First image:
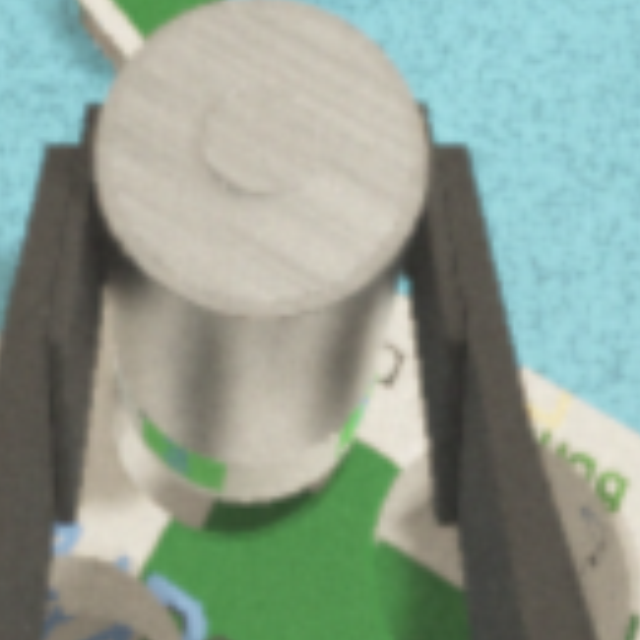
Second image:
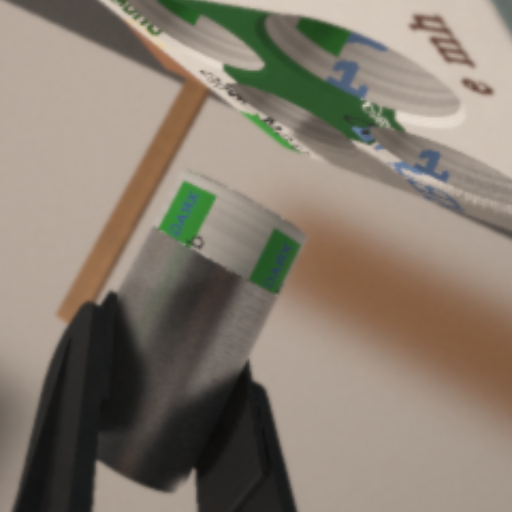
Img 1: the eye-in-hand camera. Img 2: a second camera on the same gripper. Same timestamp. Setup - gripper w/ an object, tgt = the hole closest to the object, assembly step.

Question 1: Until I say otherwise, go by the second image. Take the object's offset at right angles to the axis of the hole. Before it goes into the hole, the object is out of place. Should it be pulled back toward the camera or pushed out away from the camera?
Pushed out
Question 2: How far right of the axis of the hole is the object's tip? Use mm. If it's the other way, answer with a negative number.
-0.6
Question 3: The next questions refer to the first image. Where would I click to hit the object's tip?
(245, 355)
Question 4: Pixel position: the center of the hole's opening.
(230, 392)
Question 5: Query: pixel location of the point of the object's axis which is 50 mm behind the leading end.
(258, 190)
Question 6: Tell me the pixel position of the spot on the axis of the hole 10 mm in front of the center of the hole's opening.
(231, 368)
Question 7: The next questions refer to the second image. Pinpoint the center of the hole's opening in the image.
(289, 120)
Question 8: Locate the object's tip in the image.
(244, 201)
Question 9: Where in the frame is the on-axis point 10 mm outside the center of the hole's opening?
(271, 155)
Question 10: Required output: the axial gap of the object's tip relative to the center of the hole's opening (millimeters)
23.2 mm
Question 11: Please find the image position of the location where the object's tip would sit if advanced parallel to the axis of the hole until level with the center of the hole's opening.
(288, 116)
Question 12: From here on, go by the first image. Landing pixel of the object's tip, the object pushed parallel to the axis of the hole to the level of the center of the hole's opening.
(241, 413)
